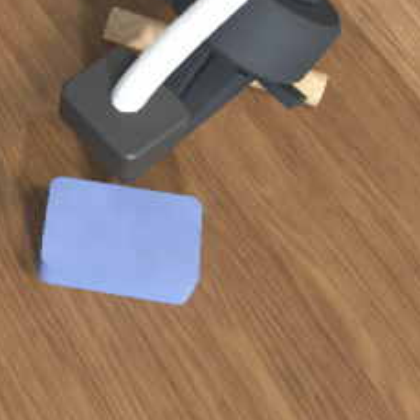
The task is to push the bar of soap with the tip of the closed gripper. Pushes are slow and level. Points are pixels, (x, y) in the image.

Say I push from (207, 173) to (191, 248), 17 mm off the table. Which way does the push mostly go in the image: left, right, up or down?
down

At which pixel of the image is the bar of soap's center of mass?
(119, 239)

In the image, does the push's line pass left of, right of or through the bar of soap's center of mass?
Right of it

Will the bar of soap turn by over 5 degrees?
Yes.
